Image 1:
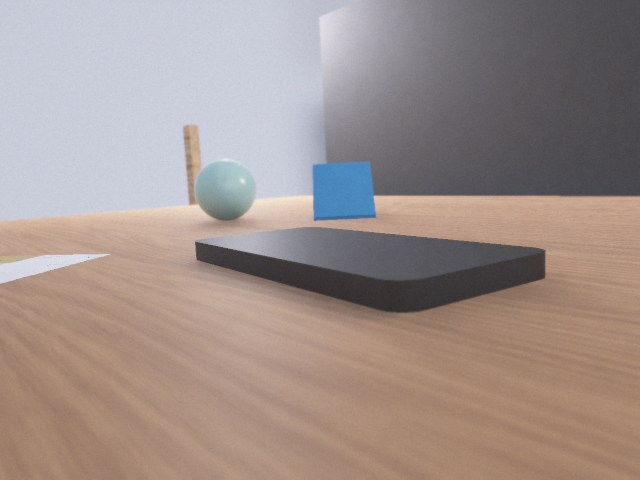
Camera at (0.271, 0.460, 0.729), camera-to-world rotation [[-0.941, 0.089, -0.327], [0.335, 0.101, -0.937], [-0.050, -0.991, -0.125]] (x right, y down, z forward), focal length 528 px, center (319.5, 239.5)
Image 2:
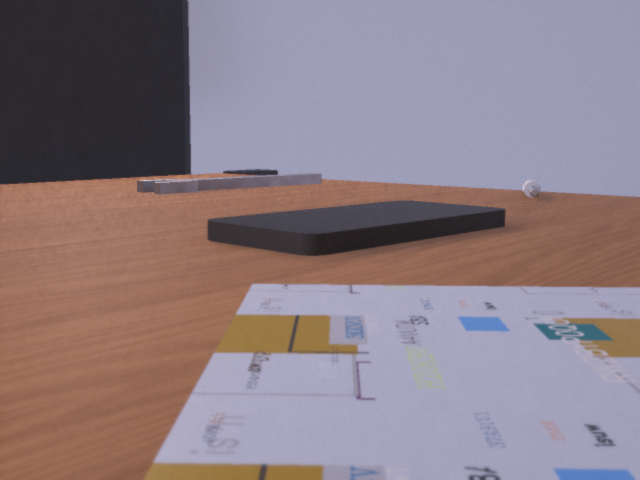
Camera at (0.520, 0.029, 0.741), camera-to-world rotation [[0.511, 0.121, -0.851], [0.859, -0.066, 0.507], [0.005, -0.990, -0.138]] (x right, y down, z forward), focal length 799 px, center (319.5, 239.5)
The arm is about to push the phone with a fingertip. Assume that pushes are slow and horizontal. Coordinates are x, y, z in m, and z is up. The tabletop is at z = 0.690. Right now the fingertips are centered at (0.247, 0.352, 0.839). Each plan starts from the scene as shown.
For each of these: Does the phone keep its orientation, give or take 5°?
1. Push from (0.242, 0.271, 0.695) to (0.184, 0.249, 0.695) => Yes.
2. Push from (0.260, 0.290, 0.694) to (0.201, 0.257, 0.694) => Yes.
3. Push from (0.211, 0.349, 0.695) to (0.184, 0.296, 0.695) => No.
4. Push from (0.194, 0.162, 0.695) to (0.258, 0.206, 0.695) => No.
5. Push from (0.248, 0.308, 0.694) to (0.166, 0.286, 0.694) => No.
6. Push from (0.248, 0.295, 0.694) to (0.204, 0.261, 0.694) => Yes.
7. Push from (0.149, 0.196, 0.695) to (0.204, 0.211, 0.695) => No.
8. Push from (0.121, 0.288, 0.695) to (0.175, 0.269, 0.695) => No.
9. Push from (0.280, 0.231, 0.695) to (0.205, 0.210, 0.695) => No.
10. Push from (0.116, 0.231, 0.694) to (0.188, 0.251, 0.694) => Yes.
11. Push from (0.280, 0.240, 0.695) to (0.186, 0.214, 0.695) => No.
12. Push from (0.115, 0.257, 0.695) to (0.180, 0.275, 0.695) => No.
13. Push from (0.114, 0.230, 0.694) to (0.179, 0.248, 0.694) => Yes.
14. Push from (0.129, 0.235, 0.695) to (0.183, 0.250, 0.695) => Yes.
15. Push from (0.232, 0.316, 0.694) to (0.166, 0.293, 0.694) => No.
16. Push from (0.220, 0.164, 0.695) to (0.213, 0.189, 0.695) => Yes.
